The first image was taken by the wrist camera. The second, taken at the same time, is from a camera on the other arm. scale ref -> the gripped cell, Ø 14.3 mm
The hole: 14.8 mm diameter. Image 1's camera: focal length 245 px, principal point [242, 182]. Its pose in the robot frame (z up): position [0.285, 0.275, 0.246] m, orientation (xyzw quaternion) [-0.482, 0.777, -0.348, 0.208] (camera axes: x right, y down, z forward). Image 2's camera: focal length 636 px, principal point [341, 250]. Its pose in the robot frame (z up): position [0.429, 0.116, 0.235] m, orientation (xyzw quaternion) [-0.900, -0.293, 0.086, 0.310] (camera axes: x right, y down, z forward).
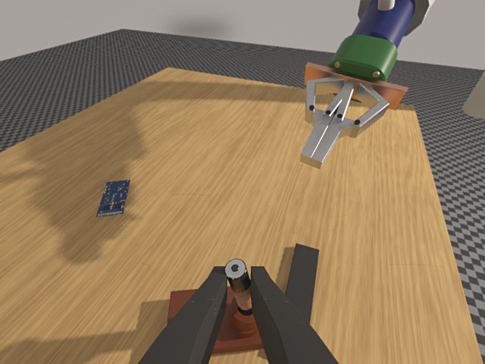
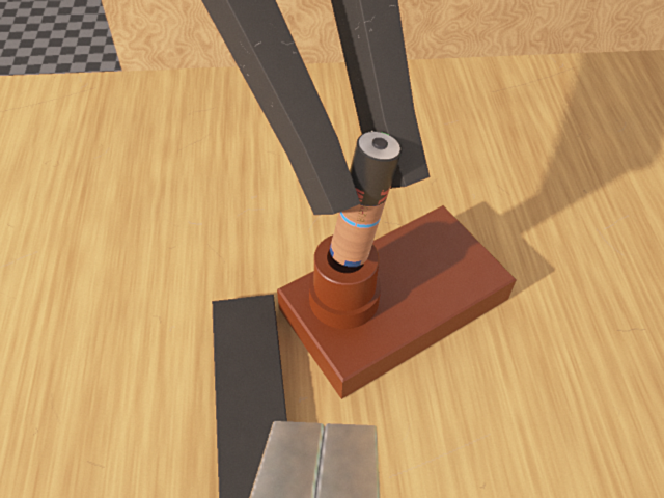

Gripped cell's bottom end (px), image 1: [246, 300]
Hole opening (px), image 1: [246, 305]
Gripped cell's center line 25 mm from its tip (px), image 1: [241, 286]
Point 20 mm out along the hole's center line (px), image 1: [247, 294]
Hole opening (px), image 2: [346, 257]
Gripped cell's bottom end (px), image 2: [349, 251]
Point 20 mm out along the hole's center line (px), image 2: [348, 222]
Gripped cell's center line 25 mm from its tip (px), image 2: [363, 203]
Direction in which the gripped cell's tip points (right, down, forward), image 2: [-0.18, 0.66, 0.73]
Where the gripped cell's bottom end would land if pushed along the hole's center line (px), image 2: [348, 260]
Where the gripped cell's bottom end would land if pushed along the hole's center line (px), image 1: [246, 303]
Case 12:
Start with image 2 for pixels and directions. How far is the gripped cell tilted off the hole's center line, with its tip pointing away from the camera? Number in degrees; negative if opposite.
-5
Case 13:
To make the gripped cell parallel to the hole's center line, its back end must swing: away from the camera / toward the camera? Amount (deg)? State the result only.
5° toward
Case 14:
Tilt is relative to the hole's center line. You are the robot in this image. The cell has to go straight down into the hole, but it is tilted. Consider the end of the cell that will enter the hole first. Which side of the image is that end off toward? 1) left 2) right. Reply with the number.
1
